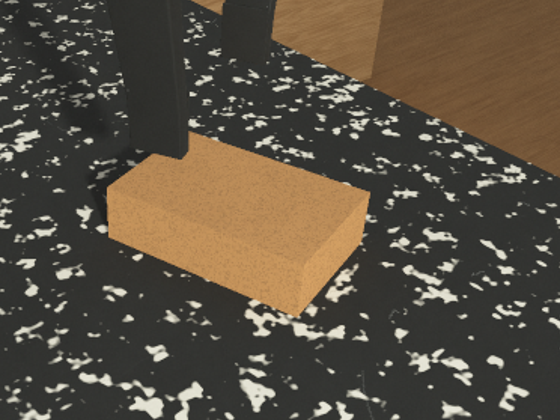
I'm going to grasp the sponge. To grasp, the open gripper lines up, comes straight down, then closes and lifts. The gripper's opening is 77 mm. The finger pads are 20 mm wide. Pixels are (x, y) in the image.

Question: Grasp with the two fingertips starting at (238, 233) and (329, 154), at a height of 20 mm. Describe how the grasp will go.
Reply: A finger hits the sponge on the way in.
